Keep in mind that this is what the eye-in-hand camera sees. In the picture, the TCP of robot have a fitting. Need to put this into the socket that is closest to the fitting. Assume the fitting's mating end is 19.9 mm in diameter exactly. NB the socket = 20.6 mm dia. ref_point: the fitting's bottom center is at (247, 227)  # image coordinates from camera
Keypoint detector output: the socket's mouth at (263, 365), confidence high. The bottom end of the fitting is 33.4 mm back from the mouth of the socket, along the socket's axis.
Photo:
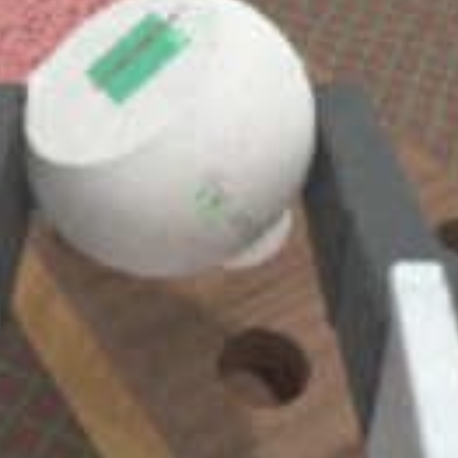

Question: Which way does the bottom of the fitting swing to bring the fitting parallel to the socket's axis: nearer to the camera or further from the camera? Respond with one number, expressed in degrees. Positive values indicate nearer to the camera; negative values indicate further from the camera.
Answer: 13
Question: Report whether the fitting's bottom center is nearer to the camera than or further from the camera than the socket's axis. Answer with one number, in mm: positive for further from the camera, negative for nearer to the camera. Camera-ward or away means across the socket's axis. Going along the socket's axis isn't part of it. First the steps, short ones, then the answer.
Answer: Bottom at (247, 227), socket at (263, 365)
Gap along the axis ≈ 33.4 mm
Pushed straight in, it lands at (234, 326)
Its miss has a component of 33.6 px further from the camera
Scale that way ≈ 3.69 px/mm
Offset = 33.6 / 3.69 = 9.1 mm
Answer: 9.1
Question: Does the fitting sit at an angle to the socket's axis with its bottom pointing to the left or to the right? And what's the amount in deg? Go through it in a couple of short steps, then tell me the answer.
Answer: Bottom at (247, 227)
50 mm back along its center line: (120, 72)
If it were straight, that would be at (274, 25)
The difference has a component of 143.4 px to the left
At about 5.9 px/mm, that's 143.4 / 5.9 = 24.3 mm
Its upper end leans asin(24.3 / 50) = 29° that way, so its bottom points to the right
Answer: 29° right
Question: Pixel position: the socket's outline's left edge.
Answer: (217, 357)
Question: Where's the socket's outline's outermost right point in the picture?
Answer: (309, 374)
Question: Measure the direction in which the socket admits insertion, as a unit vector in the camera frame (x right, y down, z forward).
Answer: [-0.03, 0.76, 0.65]
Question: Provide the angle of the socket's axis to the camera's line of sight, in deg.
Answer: 35
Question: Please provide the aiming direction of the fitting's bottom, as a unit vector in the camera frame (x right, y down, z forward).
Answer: [0.49, 0.60, 0.64]
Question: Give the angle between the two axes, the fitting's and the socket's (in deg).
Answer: 31
